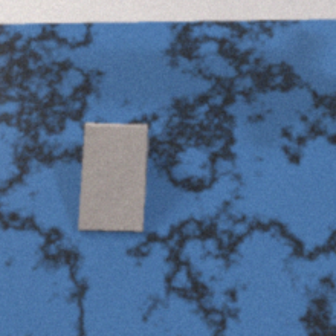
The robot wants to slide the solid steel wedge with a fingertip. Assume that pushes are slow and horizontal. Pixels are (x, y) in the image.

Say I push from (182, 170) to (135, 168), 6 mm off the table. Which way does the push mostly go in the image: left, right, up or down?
left

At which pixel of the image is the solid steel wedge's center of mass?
(115, 167)

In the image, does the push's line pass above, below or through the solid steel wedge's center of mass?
Through it

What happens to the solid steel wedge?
It slides along with almost no turn.
